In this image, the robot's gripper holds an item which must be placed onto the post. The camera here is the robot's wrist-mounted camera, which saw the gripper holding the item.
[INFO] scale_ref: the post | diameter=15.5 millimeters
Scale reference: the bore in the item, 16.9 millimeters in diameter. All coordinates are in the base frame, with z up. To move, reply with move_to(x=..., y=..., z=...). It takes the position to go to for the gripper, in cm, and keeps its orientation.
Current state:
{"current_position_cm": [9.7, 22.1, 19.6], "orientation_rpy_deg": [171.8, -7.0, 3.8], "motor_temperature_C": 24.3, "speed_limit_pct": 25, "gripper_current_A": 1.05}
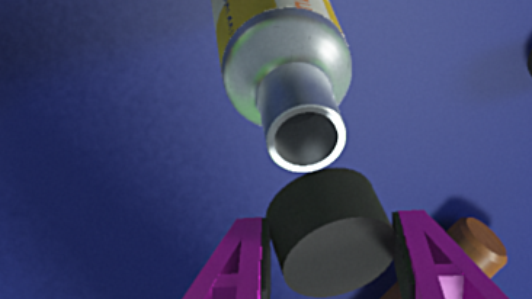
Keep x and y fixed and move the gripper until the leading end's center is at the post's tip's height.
move_to(x=9.7, y=22.1, z=17.6)
